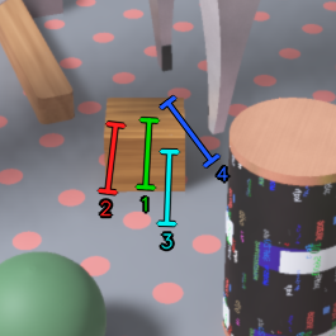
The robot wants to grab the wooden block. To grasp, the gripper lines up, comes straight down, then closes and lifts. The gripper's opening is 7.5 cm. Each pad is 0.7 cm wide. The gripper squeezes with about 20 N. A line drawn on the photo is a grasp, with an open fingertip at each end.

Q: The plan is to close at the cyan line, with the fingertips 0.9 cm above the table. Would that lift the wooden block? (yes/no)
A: no
